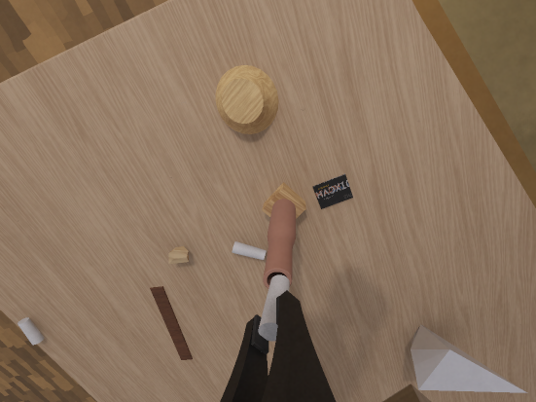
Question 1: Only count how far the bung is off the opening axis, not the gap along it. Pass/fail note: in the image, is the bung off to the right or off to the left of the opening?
Off to the right

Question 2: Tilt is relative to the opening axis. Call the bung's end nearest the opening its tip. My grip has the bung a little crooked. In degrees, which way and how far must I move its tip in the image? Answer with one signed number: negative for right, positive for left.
4°

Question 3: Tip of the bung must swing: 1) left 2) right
1

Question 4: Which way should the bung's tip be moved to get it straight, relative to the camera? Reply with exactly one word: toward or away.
away
